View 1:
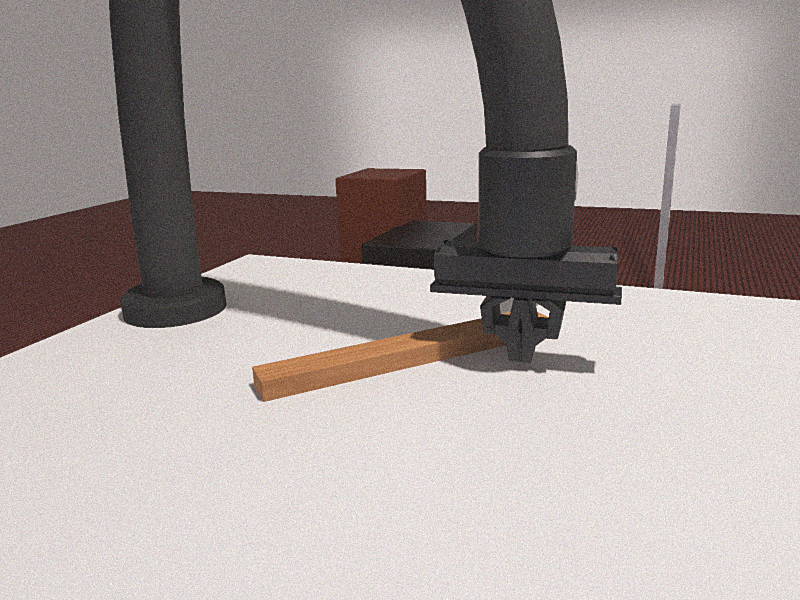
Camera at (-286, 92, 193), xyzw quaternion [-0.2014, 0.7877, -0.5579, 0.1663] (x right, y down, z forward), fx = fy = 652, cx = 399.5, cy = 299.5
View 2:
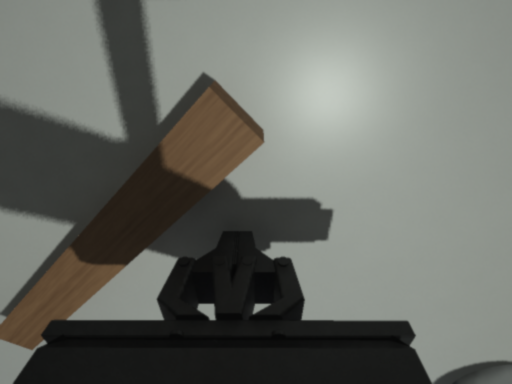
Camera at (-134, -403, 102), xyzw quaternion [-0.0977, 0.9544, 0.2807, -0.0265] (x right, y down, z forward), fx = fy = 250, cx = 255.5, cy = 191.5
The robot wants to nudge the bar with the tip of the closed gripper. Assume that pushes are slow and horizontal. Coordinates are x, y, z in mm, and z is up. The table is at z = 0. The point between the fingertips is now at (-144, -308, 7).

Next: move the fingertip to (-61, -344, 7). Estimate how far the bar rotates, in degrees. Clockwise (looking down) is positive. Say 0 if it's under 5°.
-32
